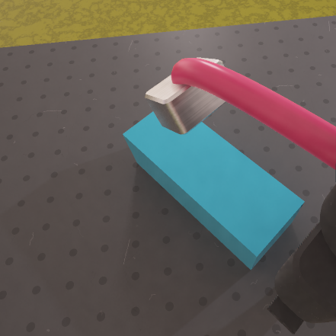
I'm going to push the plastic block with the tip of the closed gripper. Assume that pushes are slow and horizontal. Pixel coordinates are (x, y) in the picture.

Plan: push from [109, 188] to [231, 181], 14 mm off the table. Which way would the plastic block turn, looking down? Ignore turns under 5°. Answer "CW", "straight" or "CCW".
CW
